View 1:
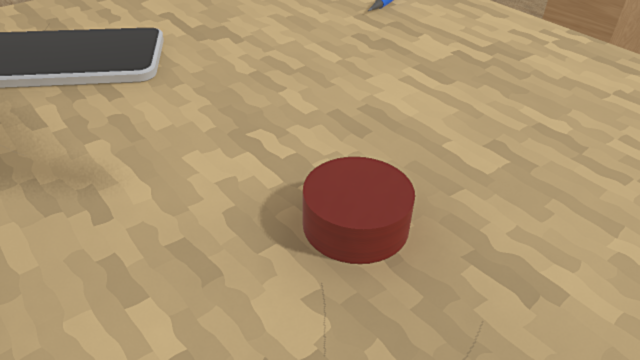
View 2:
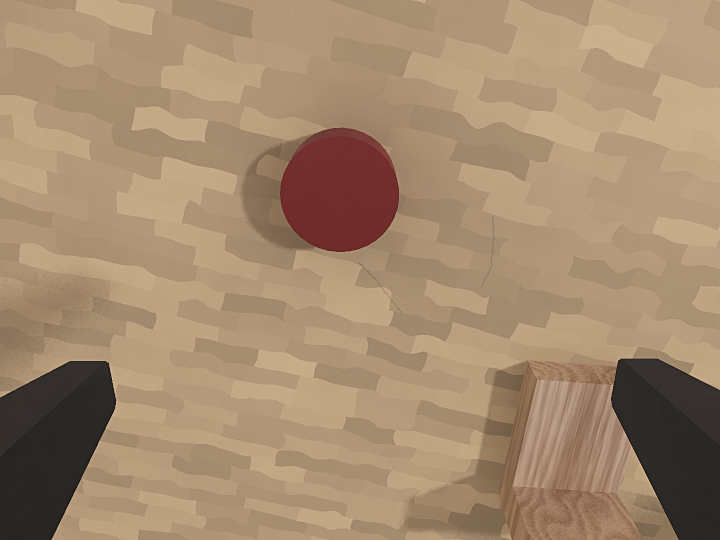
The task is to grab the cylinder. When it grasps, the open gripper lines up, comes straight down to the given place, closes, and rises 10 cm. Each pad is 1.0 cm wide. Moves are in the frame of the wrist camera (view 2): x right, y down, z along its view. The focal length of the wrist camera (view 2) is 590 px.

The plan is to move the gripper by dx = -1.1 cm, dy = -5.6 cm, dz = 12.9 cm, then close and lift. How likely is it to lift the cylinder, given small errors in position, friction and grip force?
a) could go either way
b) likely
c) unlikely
c
